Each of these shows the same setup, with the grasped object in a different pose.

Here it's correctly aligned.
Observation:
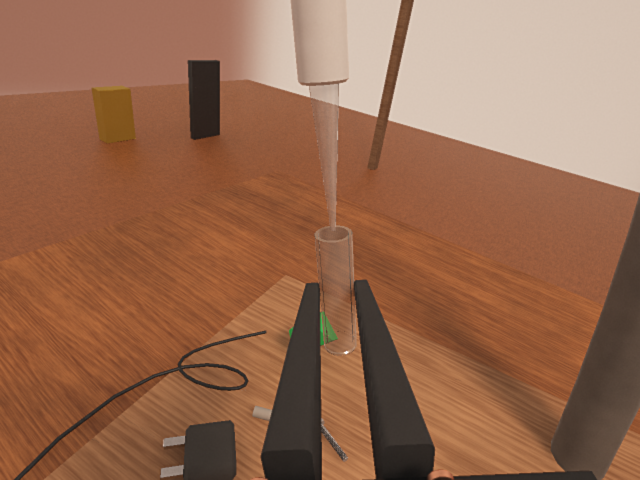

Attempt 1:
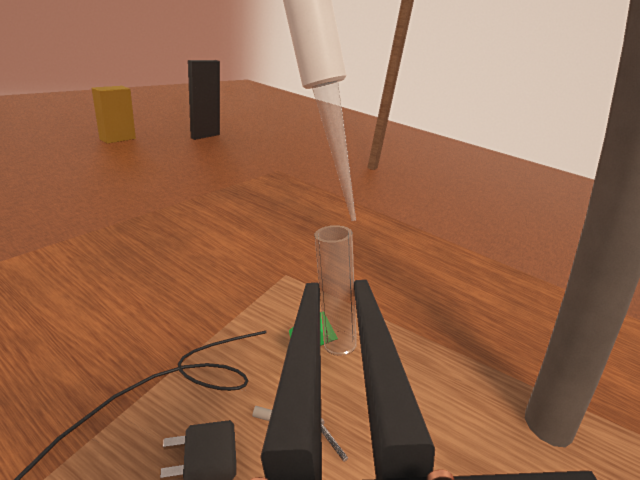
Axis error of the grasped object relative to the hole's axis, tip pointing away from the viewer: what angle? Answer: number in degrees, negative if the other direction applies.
-9

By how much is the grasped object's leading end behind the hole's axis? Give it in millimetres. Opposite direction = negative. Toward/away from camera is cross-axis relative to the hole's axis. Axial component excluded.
10

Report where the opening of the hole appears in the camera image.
(333, 233)

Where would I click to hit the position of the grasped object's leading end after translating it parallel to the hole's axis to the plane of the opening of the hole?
(353, 221)

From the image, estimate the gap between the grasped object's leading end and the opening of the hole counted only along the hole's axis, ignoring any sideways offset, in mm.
1 mm

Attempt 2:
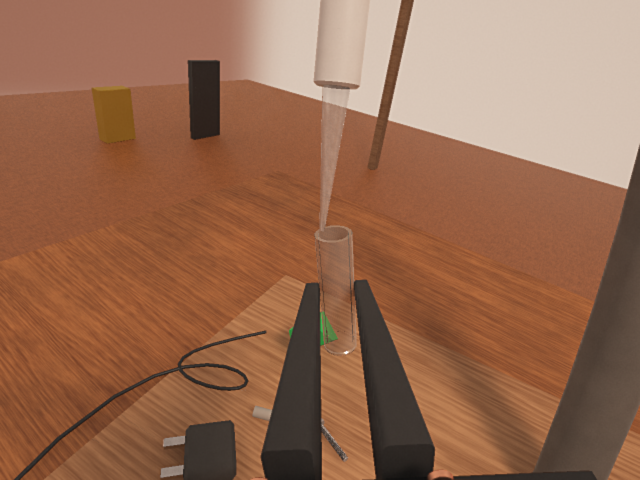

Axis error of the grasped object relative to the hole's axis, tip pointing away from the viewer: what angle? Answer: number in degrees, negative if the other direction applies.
-10

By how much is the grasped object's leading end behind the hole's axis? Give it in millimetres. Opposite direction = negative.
3

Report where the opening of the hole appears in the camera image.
(333, 233)

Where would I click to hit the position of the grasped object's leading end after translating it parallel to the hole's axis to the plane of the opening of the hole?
(321, 231)

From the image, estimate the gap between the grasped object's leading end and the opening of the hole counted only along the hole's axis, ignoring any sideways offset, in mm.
0 mm

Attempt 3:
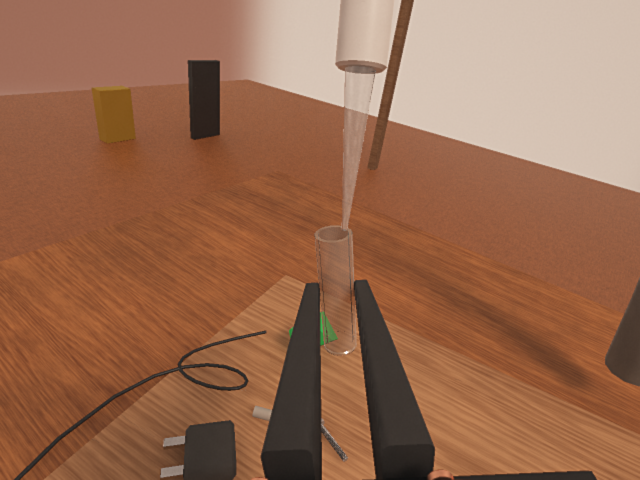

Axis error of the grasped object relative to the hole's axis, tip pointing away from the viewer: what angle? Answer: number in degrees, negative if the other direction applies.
-14

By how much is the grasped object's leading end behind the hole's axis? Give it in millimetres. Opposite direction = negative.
-11

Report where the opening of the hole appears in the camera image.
(333, 233)

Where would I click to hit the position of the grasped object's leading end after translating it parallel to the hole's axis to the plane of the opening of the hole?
(345, 247)

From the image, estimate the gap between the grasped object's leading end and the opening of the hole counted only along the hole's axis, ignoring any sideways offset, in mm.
7 mm

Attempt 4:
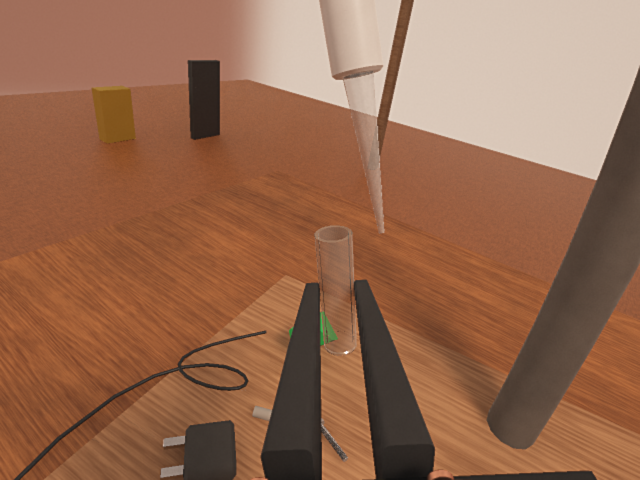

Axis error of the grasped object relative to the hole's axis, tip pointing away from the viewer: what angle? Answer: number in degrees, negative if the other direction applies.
-10

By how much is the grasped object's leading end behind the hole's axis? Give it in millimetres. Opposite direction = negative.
-10

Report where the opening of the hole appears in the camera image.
(333, 233)

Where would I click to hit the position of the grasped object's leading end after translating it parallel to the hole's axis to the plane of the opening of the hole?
(381, 243)

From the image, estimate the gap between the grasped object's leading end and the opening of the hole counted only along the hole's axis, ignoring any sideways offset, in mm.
4 mm

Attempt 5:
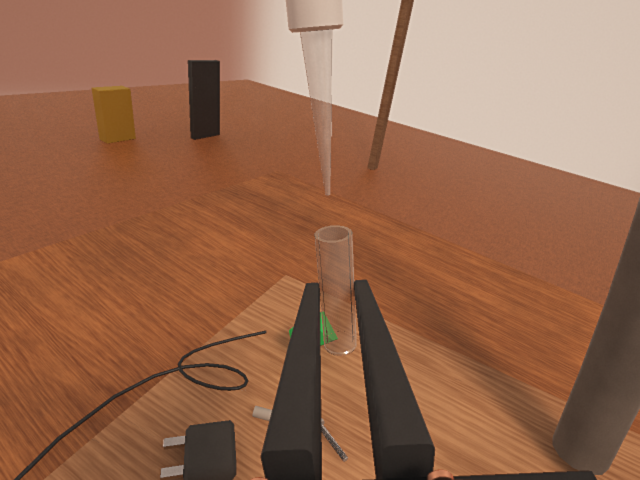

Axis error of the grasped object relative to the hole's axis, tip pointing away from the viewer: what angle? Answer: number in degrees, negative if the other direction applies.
1

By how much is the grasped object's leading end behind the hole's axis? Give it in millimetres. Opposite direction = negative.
-1

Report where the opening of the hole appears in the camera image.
(333, 233)

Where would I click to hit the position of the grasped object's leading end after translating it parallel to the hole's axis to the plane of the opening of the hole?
(330, 235)

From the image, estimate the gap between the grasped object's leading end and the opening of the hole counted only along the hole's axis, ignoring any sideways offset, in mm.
16 mm

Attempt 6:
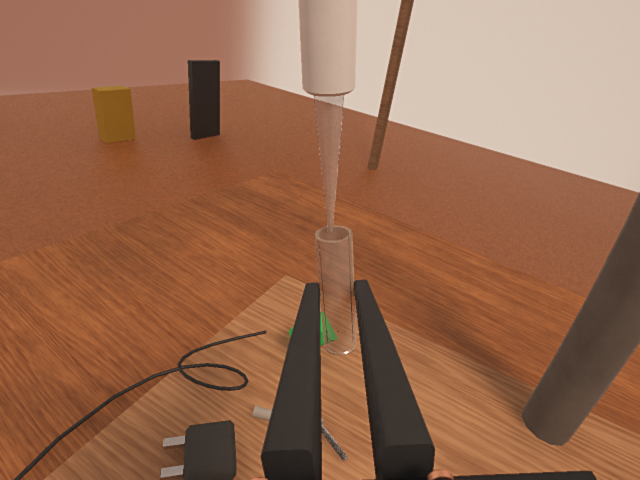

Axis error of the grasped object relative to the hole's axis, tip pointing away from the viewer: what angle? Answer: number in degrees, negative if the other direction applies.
8

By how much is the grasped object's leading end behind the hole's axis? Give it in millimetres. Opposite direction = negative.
2

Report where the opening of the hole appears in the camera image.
(333, 233)

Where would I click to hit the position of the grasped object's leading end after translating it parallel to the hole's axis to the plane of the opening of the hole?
(330, 231)

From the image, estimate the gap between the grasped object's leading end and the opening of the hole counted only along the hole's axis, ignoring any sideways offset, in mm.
0 mm

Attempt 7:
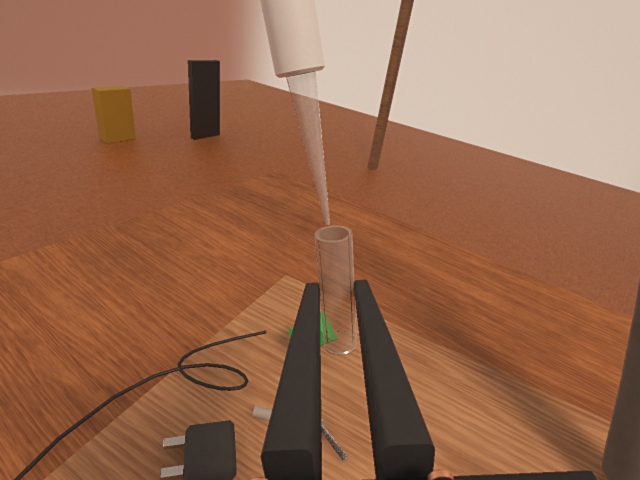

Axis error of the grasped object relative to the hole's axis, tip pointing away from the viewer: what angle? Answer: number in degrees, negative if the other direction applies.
-5

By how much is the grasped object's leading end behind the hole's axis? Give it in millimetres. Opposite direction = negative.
-2

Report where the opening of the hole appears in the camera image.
(333, 233)

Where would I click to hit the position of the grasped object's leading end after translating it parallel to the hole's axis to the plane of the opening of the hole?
(328, 236)

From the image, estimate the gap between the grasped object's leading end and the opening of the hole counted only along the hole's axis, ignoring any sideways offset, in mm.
5 mm
